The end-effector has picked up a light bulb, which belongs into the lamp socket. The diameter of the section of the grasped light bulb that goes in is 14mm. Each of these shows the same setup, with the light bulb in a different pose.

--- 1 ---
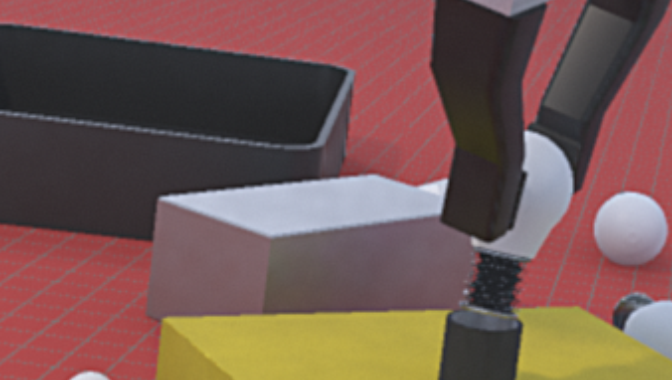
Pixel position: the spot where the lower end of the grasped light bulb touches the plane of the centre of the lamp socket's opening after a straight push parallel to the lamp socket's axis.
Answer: (486, 327)
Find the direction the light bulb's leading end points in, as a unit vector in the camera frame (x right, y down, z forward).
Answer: [-0.22, 0.97, -0.09]
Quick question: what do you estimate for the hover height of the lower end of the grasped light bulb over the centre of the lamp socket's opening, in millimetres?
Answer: 3.3 mm

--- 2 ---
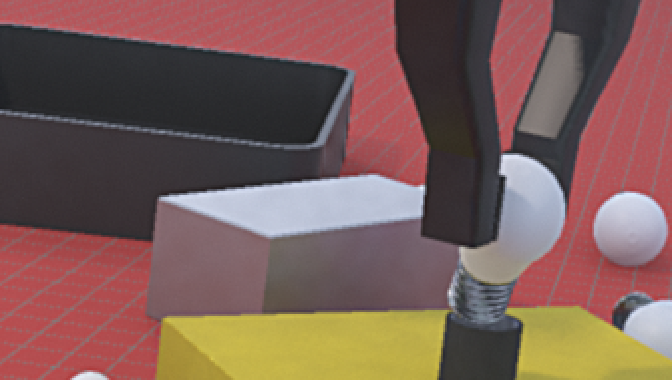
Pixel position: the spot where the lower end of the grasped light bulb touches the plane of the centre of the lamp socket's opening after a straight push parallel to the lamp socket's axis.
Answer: (474, 318)
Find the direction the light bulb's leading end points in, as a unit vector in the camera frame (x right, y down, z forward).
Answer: [-0.30, 0.76, 0.58]
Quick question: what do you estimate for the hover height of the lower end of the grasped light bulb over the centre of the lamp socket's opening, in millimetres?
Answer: 3.3 mm

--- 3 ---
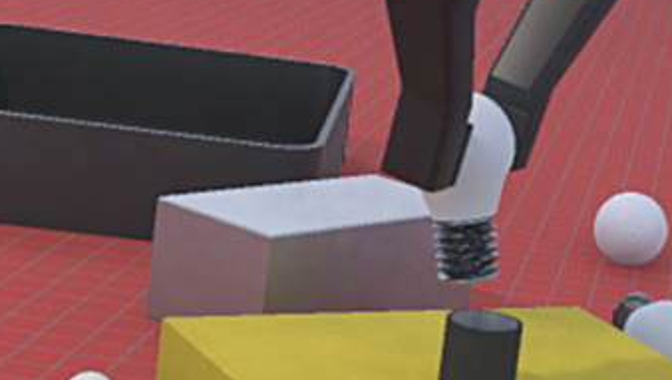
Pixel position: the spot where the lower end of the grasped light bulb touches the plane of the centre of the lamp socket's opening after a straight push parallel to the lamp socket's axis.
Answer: (461, 331)
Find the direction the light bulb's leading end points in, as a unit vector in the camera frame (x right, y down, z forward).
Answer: [0.07, 0.99, 0.09]
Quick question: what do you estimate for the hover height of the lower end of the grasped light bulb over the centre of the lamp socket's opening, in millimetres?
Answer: 12.2 mm

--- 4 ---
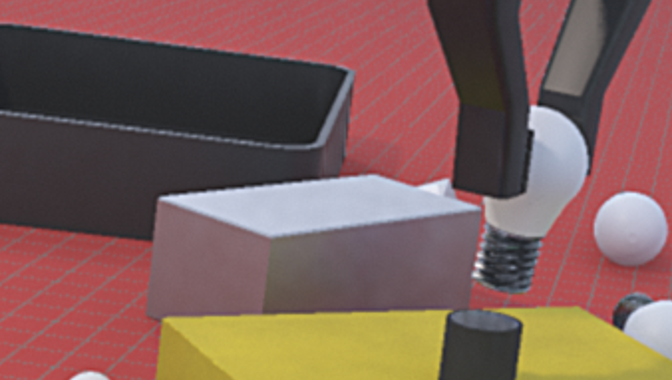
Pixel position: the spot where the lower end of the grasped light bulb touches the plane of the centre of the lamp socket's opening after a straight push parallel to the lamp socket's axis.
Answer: (495, 321)
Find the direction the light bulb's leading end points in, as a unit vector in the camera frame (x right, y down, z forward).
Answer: [-0.26, 0.95, 0.17]
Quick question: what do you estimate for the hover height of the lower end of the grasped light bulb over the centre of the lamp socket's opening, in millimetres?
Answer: 8.9 mm

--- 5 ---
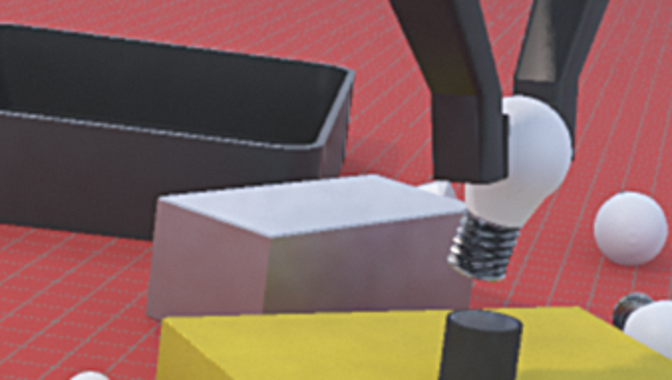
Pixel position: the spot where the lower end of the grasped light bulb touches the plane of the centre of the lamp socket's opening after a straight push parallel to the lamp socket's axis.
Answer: (469, 316)
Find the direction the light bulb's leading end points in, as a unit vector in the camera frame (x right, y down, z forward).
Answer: [-0.34, 0.92, 0.20]
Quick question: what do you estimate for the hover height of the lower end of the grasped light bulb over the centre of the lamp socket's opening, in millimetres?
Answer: 11.0 mm

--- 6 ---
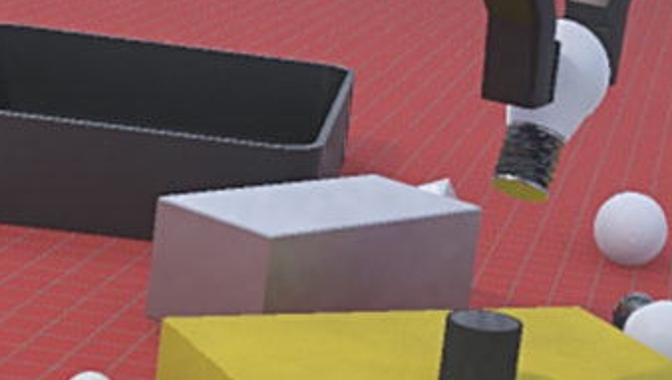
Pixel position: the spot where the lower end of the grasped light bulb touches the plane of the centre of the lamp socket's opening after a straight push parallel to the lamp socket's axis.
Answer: (500, 324)
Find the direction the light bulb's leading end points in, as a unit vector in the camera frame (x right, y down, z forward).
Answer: [-0.26, 0.90, -0.36]
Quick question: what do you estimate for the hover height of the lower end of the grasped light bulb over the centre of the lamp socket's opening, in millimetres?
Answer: 31.1 mm

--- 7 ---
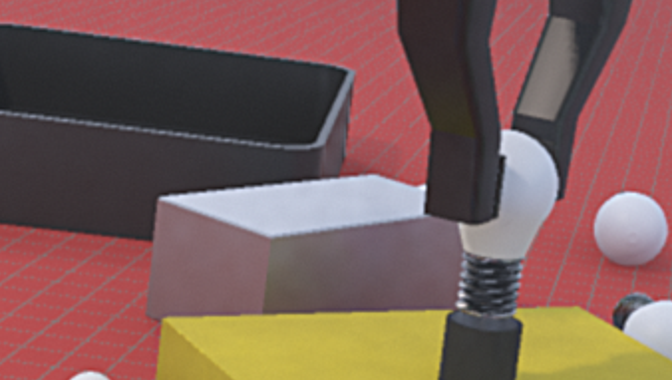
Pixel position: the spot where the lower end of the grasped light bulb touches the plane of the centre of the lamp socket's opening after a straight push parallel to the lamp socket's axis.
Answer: (484, 320)
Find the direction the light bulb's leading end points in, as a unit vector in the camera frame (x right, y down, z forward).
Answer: [-0.14, 0.98, 0.13]
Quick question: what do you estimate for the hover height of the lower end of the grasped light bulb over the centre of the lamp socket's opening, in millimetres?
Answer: 2.2 mm
